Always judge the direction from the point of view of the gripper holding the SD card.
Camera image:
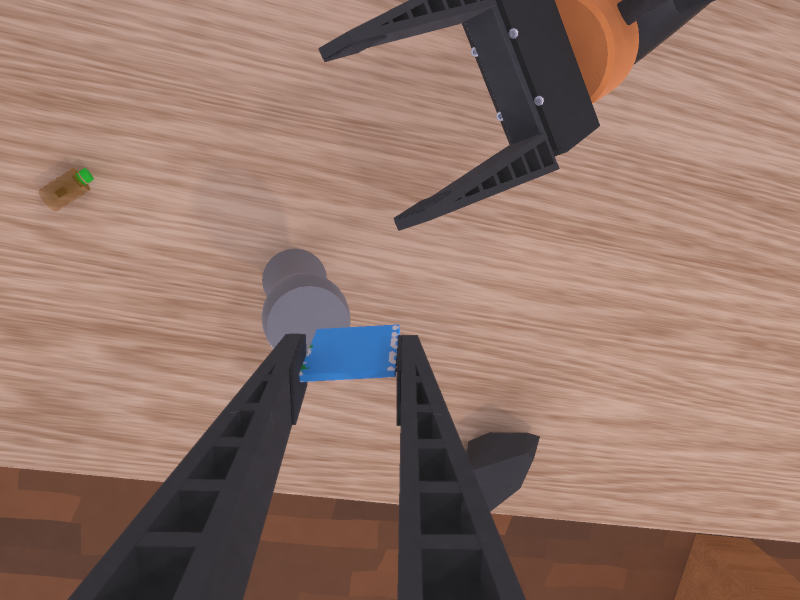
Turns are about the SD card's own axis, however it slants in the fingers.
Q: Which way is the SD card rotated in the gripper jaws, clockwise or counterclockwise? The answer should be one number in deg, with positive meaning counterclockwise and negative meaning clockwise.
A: 5

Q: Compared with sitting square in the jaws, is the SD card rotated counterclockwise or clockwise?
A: Counterclockwise
